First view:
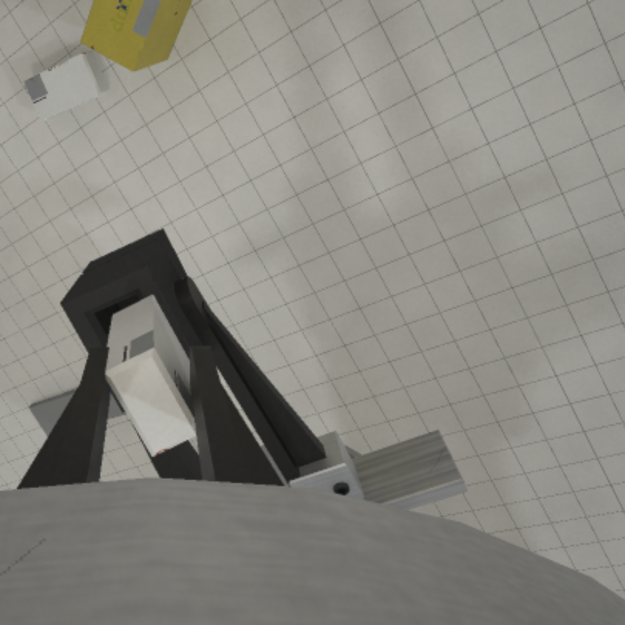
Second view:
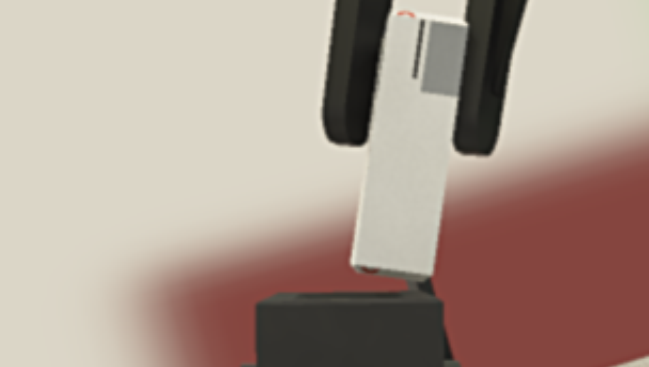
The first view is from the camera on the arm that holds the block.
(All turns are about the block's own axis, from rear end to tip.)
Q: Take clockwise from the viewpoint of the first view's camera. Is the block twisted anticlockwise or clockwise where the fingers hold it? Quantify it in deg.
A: anticlockwise, 28°
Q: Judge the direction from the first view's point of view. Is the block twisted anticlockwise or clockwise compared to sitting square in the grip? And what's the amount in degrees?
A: anticlockwise, 28°
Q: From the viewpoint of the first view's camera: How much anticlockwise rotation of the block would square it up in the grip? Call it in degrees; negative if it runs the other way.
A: -28
